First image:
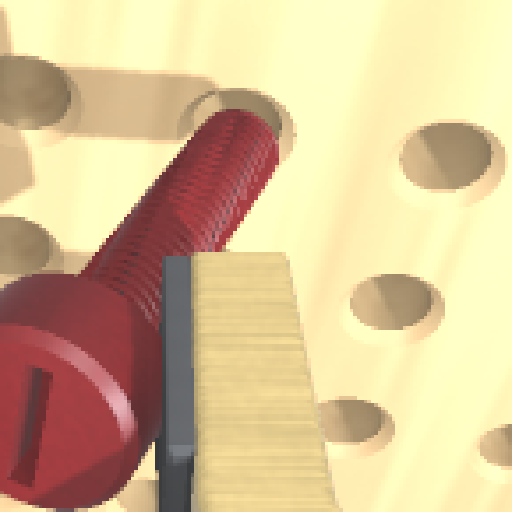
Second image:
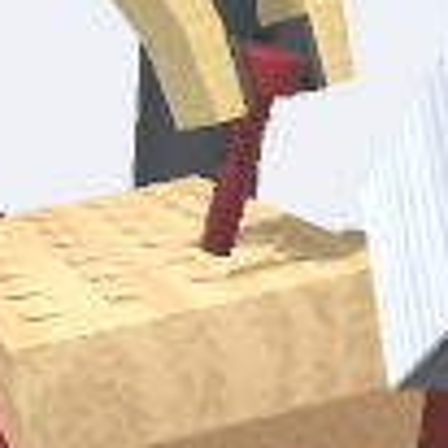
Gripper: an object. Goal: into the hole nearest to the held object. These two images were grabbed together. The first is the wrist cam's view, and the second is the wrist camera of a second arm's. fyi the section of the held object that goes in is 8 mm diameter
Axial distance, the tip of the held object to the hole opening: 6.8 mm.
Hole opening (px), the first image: (235, 135)
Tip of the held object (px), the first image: (238, 148)
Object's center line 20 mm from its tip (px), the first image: (159, 253)
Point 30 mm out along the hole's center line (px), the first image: (220, 374)
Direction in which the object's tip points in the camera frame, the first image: [0.37, -0.57, 0.74]
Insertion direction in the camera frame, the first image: [0.09, -0.78, 0.62]
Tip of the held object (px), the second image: (214, 250)
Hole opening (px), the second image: (211, 275)
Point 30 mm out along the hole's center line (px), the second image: (194, 145)
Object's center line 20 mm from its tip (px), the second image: (238, 165)
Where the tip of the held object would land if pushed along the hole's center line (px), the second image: (218, 279)
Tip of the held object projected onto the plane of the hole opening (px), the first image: (241, 99)
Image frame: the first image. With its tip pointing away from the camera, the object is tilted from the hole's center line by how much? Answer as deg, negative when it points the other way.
14
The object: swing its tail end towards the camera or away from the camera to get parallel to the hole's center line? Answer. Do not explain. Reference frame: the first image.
Away
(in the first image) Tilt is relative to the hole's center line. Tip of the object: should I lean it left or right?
Left.
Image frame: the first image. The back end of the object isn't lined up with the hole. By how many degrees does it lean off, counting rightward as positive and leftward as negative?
-17°
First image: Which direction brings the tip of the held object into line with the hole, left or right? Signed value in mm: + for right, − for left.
-0.3
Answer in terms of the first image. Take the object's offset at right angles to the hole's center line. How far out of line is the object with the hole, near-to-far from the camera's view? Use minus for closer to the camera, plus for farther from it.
-4.2 mm
